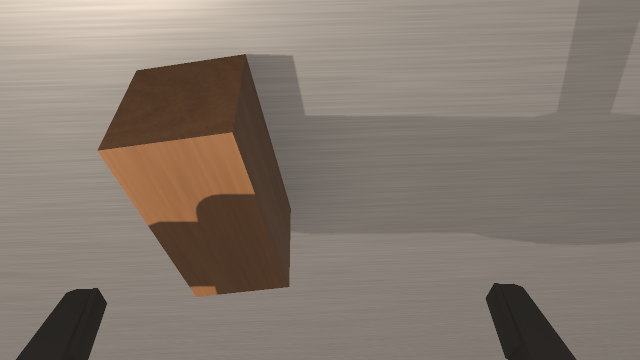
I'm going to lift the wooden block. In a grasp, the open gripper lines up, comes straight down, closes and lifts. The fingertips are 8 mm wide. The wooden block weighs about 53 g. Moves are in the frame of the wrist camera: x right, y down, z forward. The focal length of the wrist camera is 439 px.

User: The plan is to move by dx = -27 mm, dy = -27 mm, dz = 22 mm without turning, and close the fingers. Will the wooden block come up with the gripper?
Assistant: Yes.
